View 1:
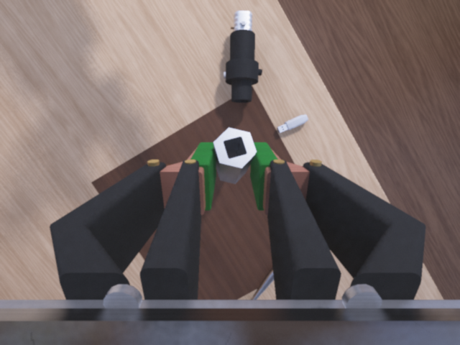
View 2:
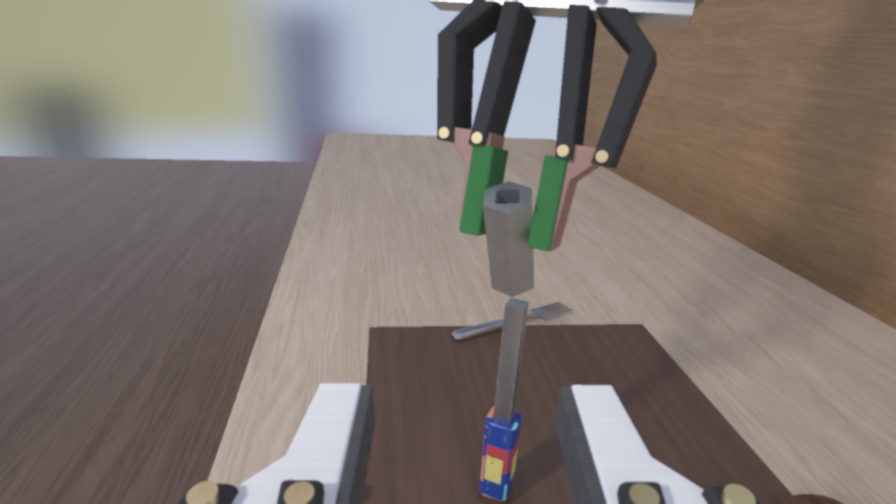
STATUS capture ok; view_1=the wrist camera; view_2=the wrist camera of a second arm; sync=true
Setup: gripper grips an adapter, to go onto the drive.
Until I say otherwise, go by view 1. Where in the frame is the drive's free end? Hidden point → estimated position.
(227, 173)

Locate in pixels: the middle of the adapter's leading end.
(230, 169)

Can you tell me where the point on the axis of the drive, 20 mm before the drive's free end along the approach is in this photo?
(228, 177)

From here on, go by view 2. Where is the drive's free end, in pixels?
(517, 303)

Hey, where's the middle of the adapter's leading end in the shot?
(513, 280)

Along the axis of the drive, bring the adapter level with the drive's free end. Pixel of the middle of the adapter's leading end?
(510, 306)

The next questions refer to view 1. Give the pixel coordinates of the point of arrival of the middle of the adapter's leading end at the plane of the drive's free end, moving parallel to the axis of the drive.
(230, 166)

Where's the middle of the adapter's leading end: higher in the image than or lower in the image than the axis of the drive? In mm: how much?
Higher, 4.9 mm

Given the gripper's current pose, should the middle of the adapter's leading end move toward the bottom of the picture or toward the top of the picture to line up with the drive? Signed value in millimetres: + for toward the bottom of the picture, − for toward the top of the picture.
4.9

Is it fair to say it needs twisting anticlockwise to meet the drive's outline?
No

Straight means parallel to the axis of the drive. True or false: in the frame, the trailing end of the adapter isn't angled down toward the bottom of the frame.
True

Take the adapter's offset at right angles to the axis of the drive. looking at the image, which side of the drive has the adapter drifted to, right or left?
right

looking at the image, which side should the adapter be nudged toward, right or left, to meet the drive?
left

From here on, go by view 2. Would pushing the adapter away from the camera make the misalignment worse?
No
